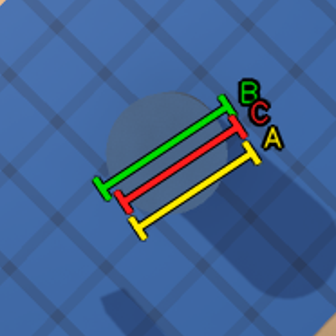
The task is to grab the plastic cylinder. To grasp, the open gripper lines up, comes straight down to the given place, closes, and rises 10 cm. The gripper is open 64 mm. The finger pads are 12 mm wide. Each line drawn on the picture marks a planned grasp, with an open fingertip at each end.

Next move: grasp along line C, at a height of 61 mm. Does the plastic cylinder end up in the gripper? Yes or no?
Yes
